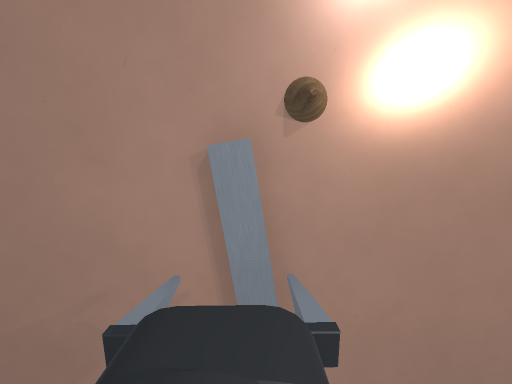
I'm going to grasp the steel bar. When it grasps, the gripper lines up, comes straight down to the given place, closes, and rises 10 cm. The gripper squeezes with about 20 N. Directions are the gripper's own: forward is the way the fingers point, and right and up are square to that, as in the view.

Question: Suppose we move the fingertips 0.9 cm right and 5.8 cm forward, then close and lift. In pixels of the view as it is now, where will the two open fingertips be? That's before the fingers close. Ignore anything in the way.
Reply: [211, 243] and [287, 242]

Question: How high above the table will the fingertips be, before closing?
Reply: 2.4 cm

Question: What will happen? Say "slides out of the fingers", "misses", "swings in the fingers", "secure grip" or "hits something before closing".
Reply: misses

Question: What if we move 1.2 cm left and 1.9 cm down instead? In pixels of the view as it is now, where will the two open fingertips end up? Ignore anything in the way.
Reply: [164, 304] and [268, 302]

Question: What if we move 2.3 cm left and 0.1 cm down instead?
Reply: [145, 280] and [252, 278]

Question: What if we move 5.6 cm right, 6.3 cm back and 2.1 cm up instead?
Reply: [279, 316] and [472, 314]

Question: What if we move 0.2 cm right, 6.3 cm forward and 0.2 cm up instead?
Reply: [204, 239] and [278, 238]
